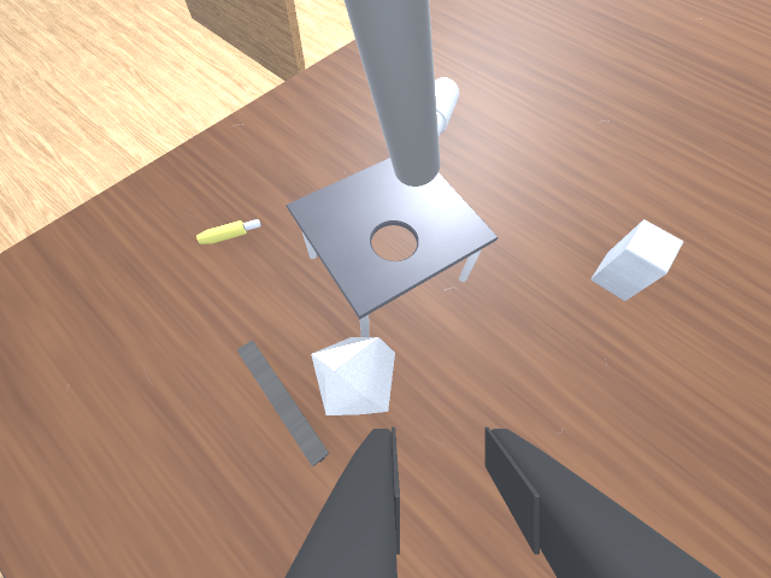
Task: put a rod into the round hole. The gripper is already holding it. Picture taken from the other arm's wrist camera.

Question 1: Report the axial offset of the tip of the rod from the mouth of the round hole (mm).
35 mm

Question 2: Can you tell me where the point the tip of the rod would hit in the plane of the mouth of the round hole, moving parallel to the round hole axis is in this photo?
[409, 213]

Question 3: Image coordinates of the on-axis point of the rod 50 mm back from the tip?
[401, 80]

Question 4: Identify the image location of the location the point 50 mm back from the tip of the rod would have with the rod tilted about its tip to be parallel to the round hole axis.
[432, 54]

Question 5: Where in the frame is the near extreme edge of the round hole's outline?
[391, 260]

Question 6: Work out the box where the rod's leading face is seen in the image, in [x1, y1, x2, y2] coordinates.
[394, 145, 440, 186]

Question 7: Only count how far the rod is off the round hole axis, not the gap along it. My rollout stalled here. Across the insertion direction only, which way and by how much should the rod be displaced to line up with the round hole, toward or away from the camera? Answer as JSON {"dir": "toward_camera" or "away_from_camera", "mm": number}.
{"dir": "toward_camera", "mm": 19}

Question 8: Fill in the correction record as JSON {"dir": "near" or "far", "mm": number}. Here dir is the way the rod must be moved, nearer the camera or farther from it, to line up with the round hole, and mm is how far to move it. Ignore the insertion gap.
{"dir": "near", "mm": 19}

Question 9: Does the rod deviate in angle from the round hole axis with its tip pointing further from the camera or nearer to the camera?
Further

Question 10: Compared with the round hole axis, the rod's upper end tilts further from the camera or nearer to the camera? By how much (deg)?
Nearer, 14 deg

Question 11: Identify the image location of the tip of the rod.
[416, 165]

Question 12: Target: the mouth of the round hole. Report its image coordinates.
[394, 240]

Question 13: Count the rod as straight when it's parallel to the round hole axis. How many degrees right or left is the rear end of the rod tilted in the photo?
11° left.

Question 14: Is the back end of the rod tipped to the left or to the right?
left
